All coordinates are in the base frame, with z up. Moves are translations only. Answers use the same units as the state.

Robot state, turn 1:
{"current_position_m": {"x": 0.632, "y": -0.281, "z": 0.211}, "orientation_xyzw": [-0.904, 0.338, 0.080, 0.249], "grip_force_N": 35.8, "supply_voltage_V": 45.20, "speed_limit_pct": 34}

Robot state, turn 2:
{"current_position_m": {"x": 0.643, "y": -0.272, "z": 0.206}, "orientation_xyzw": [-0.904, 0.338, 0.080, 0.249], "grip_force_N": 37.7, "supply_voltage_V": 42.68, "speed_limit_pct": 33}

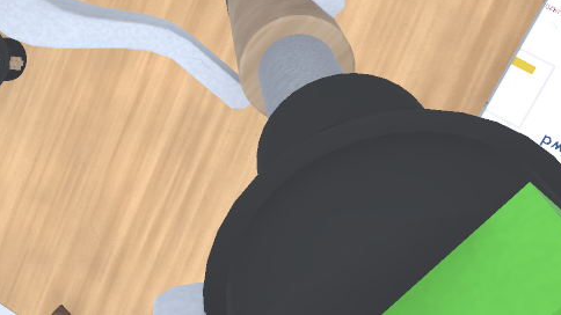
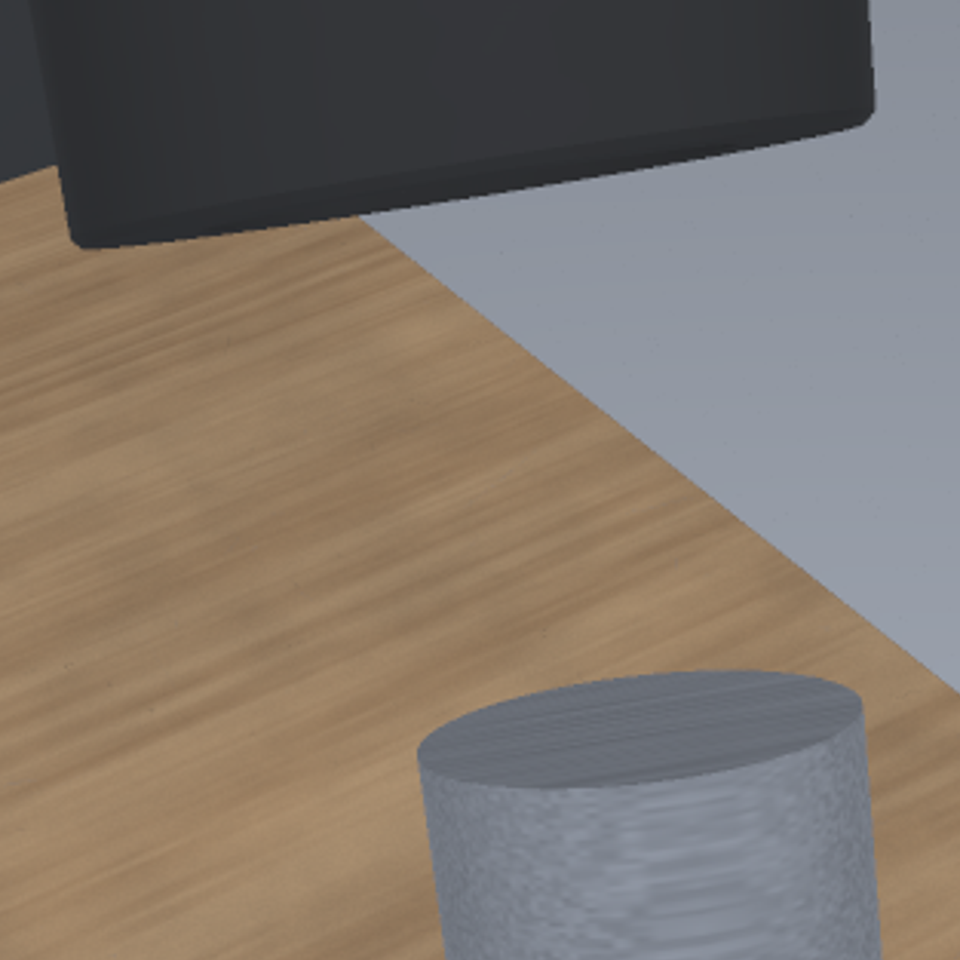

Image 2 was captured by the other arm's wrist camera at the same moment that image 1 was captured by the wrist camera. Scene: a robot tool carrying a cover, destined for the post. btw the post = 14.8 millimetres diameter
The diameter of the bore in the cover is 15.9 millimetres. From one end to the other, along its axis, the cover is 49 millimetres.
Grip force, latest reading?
37.7 N
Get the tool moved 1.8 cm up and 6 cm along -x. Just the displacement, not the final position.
{"x": -0.060, "y": 0.000, "z": 0.018}
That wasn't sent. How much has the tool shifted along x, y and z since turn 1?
{"x": 0.011, "y": 0.009, "z": -0.005}
